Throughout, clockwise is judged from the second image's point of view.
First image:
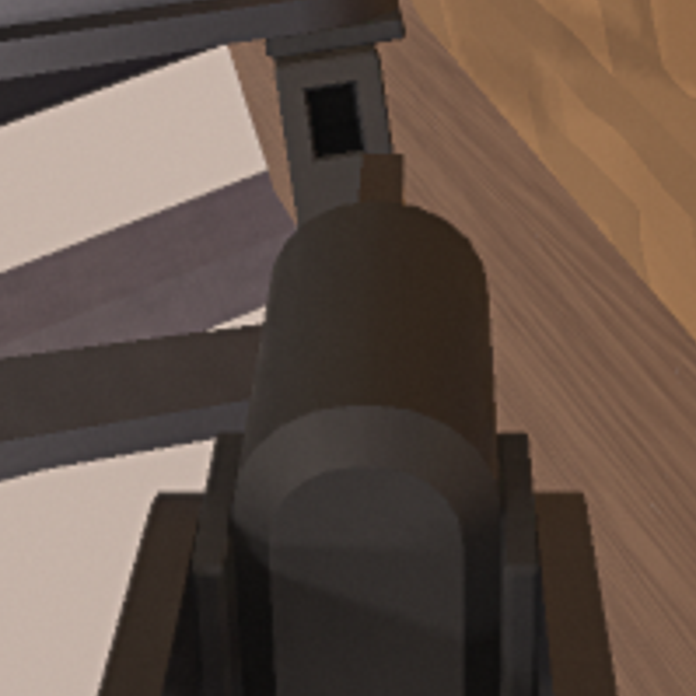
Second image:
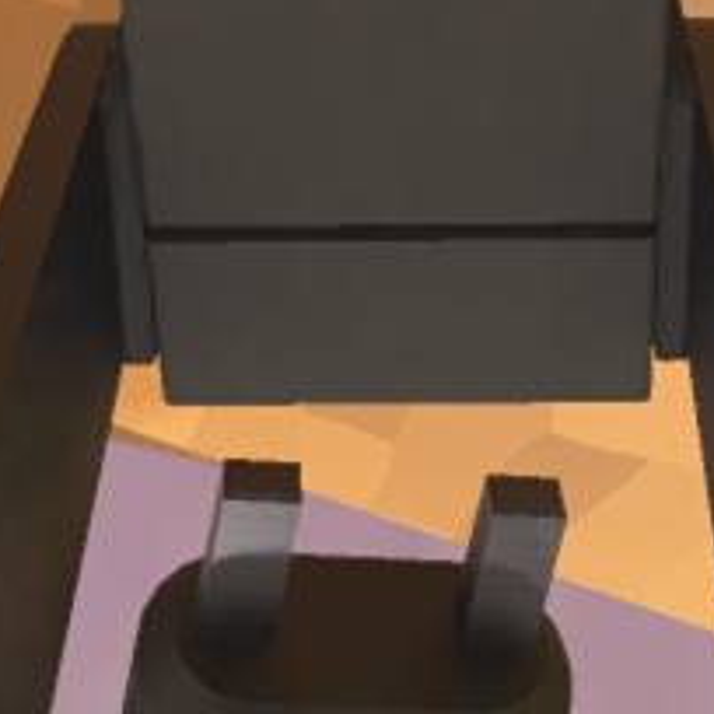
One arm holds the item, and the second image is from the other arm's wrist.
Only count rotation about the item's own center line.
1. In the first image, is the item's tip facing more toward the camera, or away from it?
away
